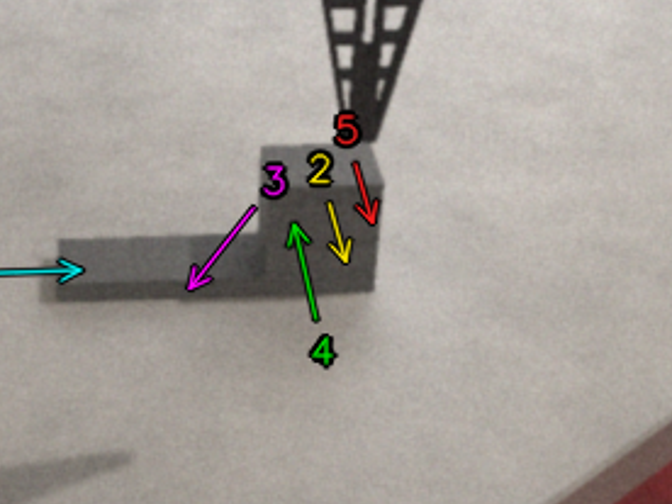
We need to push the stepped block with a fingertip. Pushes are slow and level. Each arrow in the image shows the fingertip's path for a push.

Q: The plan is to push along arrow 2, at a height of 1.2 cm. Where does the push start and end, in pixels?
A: From (329, 203) to (345, 261)

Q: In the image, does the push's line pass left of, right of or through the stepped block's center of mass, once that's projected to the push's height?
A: Right of it

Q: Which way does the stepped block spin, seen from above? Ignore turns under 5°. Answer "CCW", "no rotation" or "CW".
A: CW
